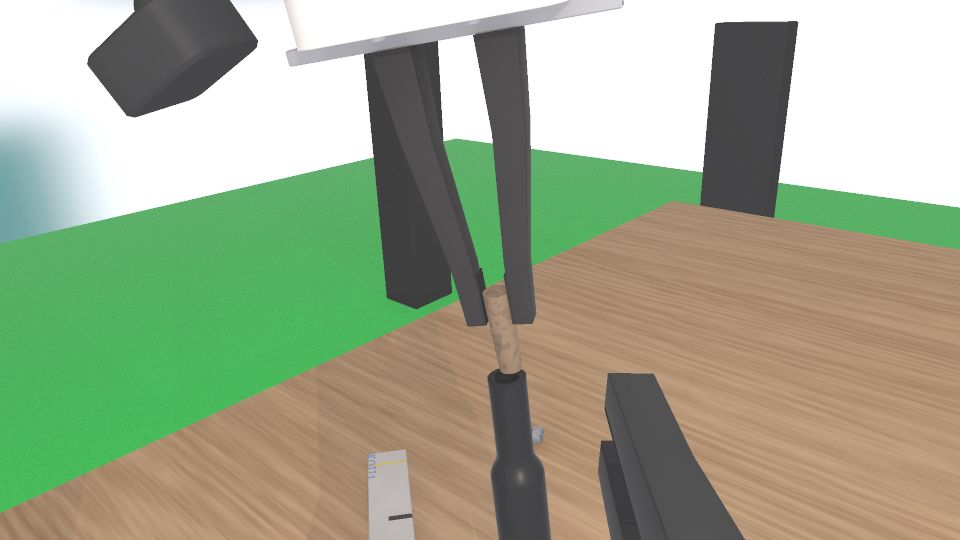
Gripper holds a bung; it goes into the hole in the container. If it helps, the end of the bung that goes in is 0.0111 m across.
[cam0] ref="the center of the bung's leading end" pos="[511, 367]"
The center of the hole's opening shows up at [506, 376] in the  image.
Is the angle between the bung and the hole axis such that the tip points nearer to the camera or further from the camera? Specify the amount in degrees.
Further, 2 degrees

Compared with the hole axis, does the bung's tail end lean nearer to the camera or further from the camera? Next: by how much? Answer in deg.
Nearer, 2 degrees

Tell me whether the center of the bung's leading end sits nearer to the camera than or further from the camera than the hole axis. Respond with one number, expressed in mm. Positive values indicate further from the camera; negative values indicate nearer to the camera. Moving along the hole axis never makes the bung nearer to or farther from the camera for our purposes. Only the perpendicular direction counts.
+6

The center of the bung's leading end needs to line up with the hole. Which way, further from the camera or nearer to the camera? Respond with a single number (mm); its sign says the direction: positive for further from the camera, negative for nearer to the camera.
-6

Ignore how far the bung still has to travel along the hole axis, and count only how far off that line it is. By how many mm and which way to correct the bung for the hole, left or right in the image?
2 mm left

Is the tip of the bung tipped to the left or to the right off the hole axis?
Right

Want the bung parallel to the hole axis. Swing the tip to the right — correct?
No
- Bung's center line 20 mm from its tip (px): [503, 328]
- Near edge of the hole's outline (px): [507, 383]
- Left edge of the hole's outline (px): [492, 377]
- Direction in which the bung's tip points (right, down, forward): [0.18, 0.91, 0.38]
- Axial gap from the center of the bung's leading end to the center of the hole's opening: 1 mm
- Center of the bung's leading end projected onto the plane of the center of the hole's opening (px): [511, 368]
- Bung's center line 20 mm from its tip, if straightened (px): [506, 327]
